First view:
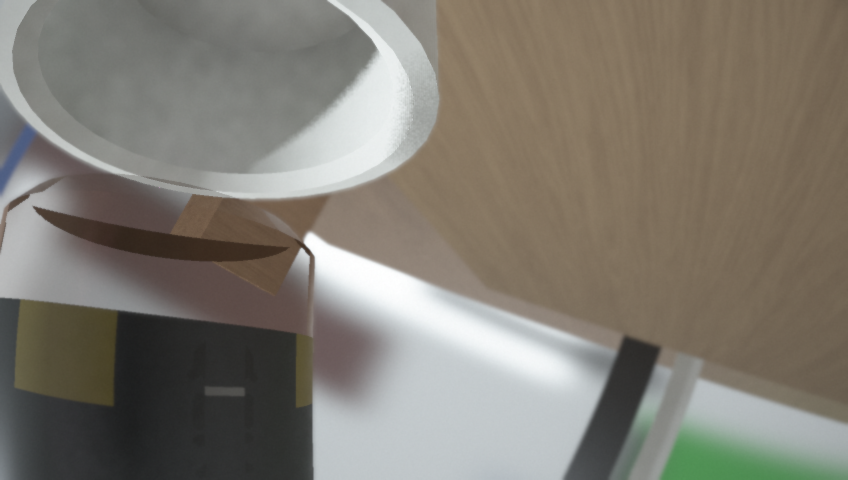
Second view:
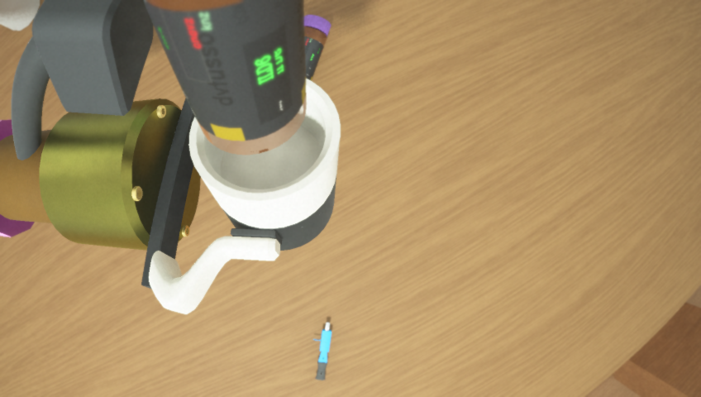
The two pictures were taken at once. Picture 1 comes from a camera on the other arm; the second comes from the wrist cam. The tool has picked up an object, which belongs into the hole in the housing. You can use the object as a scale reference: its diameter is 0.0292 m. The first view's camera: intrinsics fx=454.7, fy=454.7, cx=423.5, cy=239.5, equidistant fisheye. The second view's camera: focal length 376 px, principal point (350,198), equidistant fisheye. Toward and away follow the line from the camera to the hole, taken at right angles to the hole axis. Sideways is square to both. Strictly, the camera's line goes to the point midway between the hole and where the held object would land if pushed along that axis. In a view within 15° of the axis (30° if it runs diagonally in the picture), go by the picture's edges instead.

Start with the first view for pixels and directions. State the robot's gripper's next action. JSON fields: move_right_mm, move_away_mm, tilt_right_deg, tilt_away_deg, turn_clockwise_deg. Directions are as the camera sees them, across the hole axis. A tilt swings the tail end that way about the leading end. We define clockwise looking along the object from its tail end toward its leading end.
{"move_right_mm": 2.3, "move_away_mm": -0.2, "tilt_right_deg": 0, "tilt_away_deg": 0, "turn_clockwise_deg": 0}
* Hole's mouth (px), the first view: (204,116)
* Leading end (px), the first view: (160,229)
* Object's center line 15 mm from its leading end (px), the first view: (147,399)
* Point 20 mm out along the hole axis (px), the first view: (175,321)
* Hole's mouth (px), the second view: (262,128)
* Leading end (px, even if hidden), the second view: (253,111)
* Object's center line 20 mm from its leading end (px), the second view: (240,60)
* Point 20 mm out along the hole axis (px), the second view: (253,86)
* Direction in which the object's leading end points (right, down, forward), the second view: [-0.07, 0.38, 0.92]
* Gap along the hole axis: 12.0 mm
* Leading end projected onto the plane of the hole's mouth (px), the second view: (259,134)
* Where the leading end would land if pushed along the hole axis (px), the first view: (183,113)
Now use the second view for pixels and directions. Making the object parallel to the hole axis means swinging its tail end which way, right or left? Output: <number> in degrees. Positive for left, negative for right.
0
